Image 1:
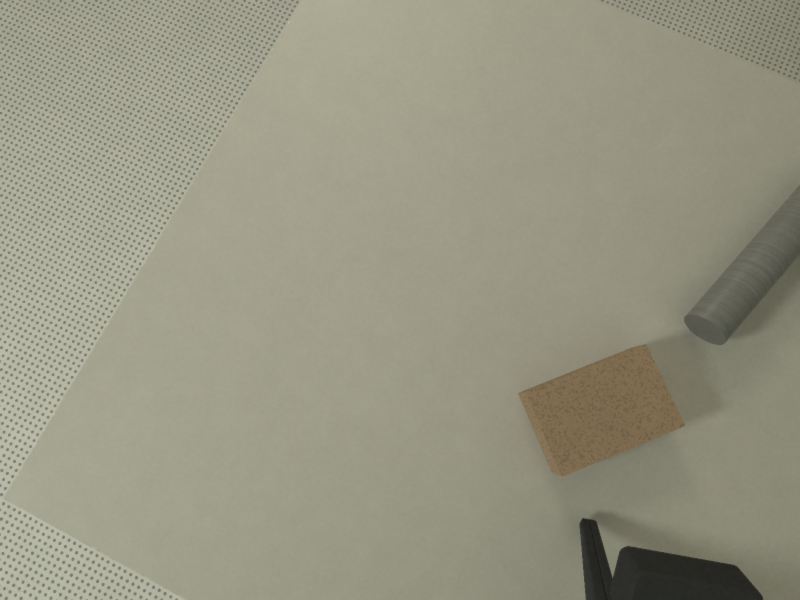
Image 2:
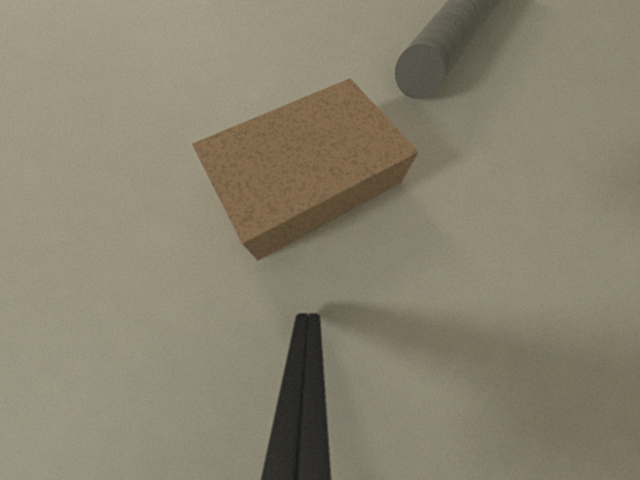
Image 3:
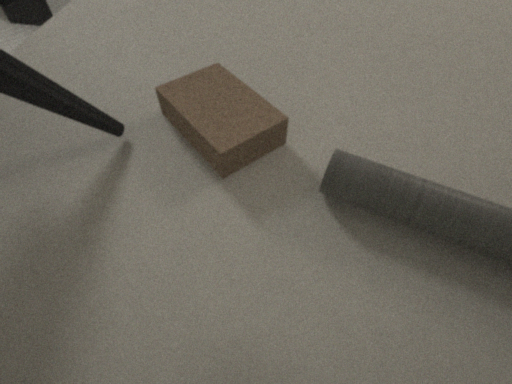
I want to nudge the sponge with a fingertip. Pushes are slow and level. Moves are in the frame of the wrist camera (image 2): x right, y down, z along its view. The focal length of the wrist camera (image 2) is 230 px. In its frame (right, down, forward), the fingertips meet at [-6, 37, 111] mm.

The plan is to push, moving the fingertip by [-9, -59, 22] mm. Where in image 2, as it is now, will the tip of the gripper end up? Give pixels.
[295, 203]

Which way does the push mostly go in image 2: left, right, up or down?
up

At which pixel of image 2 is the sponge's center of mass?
[306, 165]

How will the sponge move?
It slides, and turns clockwise by about 10° (seen from above).

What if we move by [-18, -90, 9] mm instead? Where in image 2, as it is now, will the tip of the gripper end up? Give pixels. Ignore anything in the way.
[274, 139]
